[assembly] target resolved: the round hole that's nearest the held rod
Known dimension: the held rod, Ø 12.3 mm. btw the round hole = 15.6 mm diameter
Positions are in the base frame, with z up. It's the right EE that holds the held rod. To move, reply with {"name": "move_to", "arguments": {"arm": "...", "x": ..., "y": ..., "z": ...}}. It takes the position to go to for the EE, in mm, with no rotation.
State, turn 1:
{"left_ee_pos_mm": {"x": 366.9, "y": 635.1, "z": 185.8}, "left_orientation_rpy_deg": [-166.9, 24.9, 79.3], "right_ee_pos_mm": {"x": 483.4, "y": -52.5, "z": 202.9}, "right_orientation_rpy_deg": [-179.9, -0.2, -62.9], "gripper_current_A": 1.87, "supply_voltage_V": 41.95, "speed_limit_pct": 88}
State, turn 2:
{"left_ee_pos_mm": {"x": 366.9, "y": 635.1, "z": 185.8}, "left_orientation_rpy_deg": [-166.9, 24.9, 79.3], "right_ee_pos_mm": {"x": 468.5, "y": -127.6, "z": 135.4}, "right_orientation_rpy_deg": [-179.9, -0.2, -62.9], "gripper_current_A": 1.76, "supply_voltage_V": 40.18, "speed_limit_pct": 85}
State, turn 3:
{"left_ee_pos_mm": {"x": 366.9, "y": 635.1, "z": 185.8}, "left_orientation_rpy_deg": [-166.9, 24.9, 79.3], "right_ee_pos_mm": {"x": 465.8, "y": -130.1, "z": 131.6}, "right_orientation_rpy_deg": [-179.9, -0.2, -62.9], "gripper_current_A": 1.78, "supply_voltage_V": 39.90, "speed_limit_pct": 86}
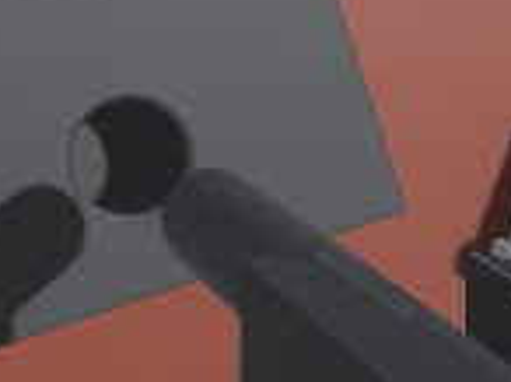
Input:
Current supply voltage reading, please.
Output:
39.90 V
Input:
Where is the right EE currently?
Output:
{"x": 465.8, "y": -130.1, "z": 131.6}
